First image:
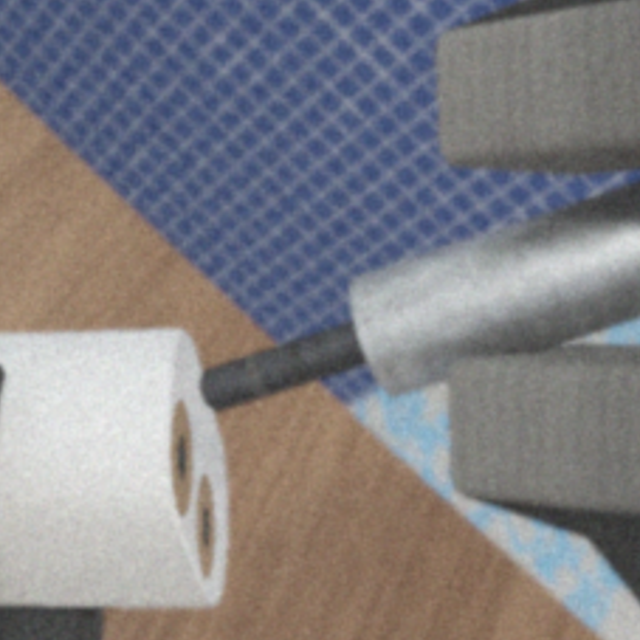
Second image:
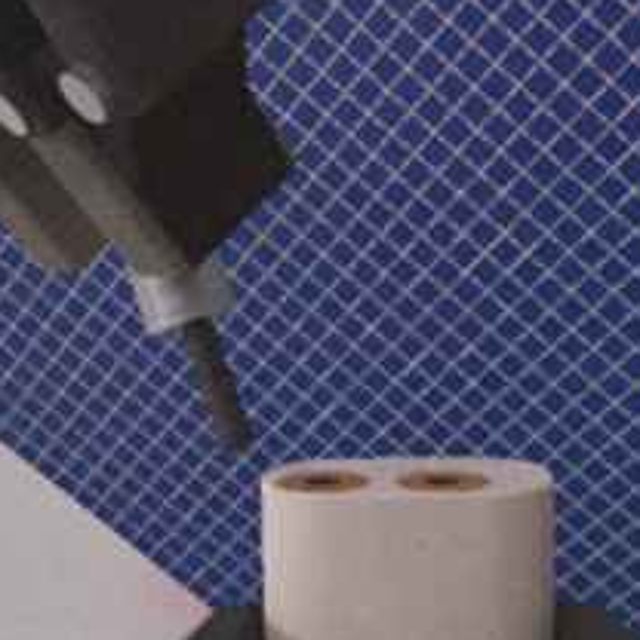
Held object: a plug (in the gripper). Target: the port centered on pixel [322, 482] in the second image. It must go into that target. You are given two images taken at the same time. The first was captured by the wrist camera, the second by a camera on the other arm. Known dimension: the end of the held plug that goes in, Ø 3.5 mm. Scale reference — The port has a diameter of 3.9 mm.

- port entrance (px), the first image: [181, 458]
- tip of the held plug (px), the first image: [206, 392]
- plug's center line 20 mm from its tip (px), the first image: [451, 312]
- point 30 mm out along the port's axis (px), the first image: [546, 447]
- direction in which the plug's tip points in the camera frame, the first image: [-0.93, 0.31, 0.21]
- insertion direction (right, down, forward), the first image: [-1.00, 0.03, 0.03]
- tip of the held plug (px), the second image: [239, 449]
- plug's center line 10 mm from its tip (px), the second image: [207, 357]
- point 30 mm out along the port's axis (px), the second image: [317, 189]
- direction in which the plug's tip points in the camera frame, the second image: [0.33, 0.94, -0.01]
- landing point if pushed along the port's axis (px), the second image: [240, 481]
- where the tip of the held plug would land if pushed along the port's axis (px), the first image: [163, 393]
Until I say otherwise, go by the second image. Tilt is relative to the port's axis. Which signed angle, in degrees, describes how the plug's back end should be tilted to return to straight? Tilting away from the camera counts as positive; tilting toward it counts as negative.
-8°
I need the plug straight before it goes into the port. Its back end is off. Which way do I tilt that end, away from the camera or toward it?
Toward the camera.
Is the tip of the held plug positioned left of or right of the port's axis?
left
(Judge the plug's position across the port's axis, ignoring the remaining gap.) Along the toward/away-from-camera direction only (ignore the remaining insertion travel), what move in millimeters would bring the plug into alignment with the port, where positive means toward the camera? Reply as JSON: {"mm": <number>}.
{"mm": 2}
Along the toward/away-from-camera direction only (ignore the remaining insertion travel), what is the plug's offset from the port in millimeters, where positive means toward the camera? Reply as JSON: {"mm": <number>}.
{"mm": -2}
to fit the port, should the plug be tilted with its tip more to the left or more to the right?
left
